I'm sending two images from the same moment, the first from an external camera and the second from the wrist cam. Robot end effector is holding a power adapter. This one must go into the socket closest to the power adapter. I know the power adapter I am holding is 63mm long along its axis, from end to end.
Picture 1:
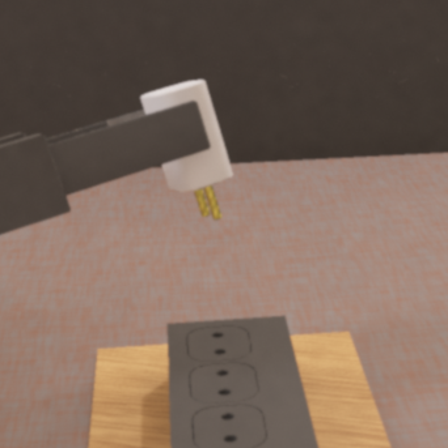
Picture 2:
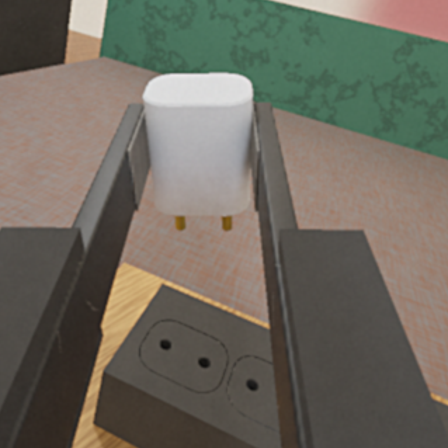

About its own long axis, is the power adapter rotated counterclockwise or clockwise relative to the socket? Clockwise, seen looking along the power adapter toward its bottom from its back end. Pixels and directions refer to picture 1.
counterclockwise
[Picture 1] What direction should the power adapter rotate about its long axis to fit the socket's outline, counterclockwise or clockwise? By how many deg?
clockwise, 17°
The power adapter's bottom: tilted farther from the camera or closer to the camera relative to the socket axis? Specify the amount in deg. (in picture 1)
closer, 10°
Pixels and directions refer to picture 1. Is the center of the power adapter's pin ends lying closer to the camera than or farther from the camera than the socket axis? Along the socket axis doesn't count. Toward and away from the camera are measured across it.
farther
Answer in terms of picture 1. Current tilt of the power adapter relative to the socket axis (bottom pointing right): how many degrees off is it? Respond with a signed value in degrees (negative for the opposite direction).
14
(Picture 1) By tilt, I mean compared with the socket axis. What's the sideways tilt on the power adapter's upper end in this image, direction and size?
Left, 14°
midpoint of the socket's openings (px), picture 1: (218, 343)
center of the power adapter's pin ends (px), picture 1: (211, 217)
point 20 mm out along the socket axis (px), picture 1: (216, 306)
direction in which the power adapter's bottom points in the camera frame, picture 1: [0.26, 0.92, 0.29]
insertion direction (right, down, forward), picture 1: [0.01, 0.90, 0.44]
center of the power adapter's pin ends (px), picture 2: (203, 228)
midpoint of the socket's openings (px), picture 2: (184, 353)
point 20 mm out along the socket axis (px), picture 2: (194, 318)
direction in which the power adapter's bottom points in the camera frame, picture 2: [0.03, 0.88, 0.47]
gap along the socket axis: 64.1 mm
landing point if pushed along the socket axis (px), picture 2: (173, 347)
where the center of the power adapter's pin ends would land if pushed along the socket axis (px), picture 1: (219, 338)
